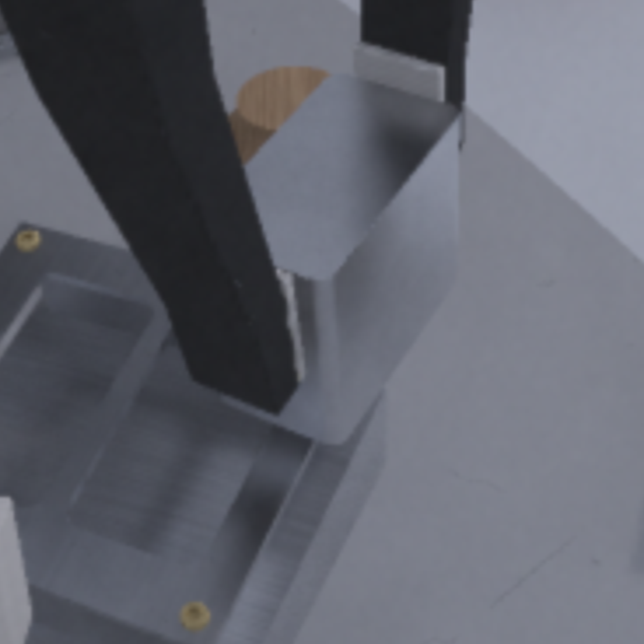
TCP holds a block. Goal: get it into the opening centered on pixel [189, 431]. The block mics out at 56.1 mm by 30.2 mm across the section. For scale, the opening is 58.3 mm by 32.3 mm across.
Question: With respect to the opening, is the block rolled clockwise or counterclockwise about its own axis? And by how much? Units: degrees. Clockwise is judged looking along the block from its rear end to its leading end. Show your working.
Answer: Across its leading end, its midline runs from (281, 311) to (404, 356)
Matched to the opening, that would run from (278, 316) to (407, 351)
So it's rolled about 6° clockwise
=> 6 deg clockwise
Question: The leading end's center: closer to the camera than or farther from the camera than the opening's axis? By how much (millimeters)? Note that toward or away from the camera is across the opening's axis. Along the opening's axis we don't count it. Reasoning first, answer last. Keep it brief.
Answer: Leading end at (341, 333), opening at (189, 431)
Gap along the axis ≈ 2.9 mm
Pushed straight in, it lands at (342, 341)
Its miss has a component of 58.9 px farther from the camera
Scale that way ≈ 3.78 px/mm
Offset = 58.9 / 3.78 = 15.6 mm
=> 15.6 mm farther
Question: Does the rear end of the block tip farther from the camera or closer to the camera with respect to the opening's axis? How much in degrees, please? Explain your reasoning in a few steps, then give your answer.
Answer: Leading end at (341, 333)
30 mm back along its center line: (334, 230)
If it were straight, that would be at (331, 240)
The difference has a component of 9.4 px farther from the camera
At about 3.74 px/mm, that's 9.4 / 3.74 = 2.5 mm
Its rear end leans asin(2.5 / 30) = 5° that way, so its leading end points closer to the camera
=> 5 deg farther
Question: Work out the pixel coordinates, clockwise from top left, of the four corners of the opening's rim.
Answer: (182, 308), (314, 347), (197, 570), (57, 520)
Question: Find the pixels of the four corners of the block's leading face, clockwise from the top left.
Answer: (343, 232), (462, 273), (339, 450), (213, 398)
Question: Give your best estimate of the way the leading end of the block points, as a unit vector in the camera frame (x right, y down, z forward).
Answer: [0.04, 0.59, 0.81]
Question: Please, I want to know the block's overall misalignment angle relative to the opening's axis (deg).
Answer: 5
